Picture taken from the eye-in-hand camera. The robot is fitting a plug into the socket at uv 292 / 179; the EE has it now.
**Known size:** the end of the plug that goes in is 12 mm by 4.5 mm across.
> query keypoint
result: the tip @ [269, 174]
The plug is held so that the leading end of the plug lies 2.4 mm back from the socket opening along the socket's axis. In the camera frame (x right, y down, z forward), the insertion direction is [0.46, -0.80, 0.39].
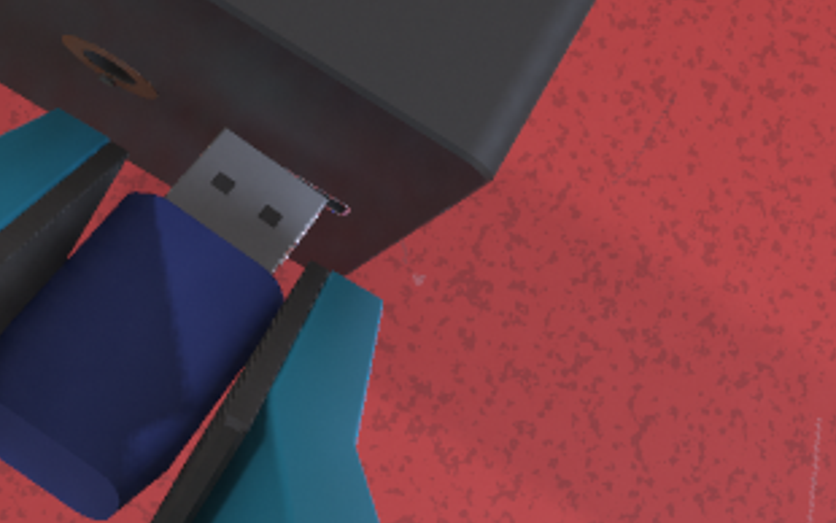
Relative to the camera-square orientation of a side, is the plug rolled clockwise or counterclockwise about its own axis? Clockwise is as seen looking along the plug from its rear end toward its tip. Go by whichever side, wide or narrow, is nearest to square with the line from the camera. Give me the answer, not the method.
Counterclockwise
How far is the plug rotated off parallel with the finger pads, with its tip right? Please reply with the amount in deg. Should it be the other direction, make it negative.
4.6
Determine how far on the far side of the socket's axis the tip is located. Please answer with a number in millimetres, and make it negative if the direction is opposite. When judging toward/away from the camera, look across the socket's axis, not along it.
-8.0
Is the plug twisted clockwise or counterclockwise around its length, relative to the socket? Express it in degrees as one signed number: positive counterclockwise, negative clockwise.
2.9
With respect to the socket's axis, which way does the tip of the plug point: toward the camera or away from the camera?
Away
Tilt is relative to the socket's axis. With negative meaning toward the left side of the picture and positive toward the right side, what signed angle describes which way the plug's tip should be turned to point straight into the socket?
-5.1°
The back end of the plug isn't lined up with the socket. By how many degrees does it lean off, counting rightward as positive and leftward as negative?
-5.1°
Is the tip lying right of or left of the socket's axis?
Left
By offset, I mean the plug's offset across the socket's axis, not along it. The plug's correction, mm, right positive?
2.1 mm
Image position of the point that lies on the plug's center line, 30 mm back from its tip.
[84, 402]
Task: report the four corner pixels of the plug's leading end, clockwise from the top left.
[225, 125], [329, 198], [312, 223], [211, 151]
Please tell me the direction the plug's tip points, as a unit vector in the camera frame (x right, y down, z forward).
[0.35, -0.52, 0.77]
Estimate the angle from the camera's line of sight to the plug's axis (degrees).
51.4°
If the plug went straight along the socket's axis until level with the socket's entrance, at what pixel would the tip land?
[283, 153]
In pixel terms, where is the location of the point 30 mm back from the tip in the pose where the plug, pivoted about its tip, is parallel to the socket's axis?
[87, 460]
